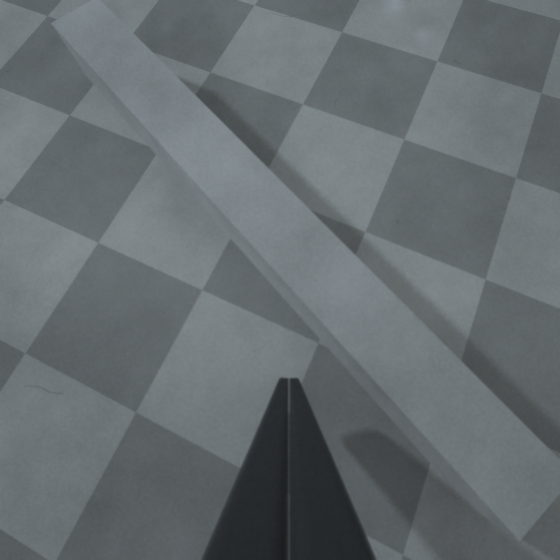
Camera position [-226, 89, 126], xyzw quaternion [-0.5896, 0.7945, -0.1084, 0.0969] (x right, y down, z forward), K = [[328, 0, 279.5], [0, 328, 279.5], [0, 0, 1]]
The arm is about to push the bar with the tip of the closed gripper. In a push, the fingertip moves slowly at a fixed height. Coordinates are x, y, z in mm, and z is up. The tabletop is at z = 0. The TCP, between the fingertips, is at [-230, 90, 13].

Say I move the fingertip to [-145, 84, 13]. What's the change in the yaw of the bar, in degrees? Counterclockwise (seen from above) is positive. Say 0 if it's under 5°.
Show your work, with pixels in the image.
The push goes from [288, 389] to [242, 171].
In the image, it goes mostly up.
The center of mass is at [255, 214].
The push's line passes through the center of mass.
Pushing up, through the center of mass, slides it with almost no turn.
Answer: 0

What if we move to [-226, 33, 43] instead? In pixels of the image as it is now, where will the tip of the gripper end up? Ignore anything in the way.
[501, 309]
